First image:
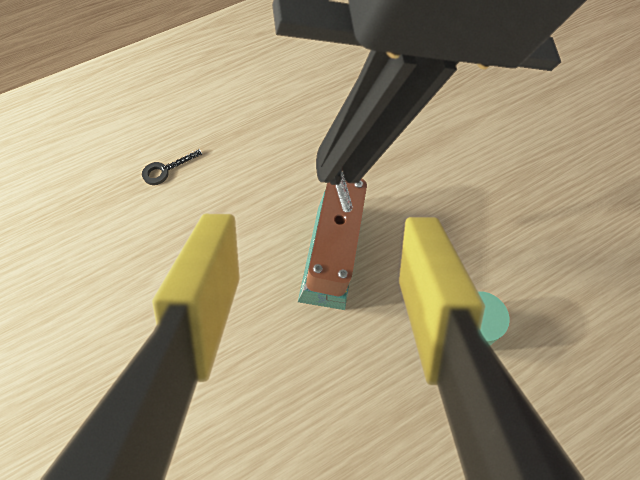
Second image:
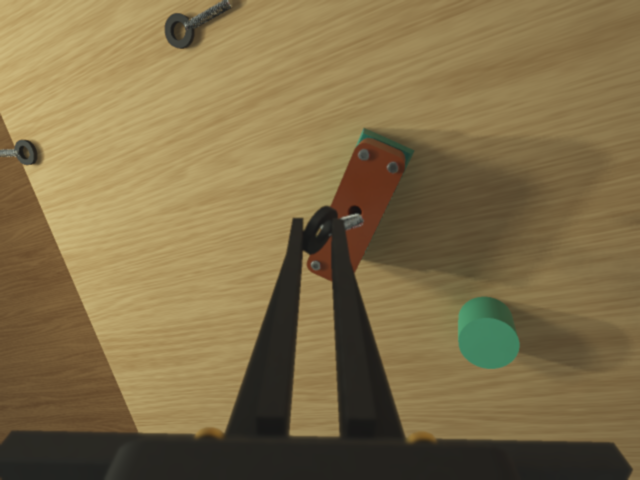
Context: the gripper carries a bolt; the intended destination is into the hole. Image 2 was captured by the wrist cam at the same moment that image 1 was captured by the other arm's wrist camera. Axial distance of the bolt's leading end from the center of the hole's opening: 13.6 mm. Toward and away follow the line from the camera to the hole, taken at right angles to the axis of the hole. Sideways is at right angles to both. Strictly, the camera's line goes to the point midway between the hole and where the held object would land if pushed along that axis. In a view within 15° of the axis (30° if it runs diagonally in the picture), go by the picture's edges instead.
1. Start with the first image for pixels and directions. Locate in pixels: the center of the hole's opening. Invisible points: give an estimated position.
(340, 219)
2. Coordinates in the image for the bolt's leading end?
(347, 208)
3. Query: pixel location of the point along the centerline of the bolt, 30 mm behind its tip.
(339, 177)
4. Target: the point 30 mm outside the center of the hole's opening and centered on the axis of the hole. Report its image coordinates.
(347, 195)
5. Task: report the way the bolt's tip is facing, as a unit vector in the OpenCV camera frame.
[0.20, 0.51, 0.83]
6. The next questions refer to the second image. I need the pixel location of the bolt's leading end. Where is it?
(357, 220)
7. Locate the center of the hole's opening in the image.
(355, 212)
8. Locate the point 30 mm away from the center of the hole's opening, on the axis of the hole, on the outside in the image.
(347, 230)
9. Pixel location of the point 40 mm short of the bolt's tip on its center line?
(319, 230)
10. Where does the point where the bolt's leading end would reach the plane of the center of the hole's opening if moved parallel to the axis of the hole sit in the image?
(360, 212)
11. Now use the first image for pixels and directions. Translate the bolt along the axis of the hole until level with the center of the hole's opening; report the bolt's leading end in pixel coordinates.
(344, 219)
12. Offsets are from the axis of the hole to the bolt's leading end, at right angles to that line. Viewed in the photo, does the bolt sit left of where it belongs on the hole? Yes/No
No
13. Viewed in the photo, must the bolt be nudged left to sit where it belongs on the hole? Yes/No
Yes
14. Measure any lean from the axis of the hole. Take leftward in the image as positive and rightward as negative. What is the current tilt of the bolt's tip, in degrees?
-18.3°
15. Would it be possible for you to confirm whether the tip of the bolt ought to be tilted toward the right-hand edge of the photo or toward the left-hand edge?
It ought to be tilted toward the left-hand edge.
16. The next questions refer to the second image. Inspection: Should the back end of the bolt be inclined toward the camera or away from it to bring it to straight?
The back end should be inclined 3.4° away from the camera.
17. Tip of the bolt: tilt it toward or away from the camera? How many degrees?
Toward, 3.4°
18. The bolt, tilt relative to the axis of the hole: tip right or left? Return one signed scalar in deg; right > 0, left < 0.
18.0
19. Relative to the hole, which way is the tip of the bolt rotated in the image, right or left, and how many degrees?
Right, 18.0 degrees
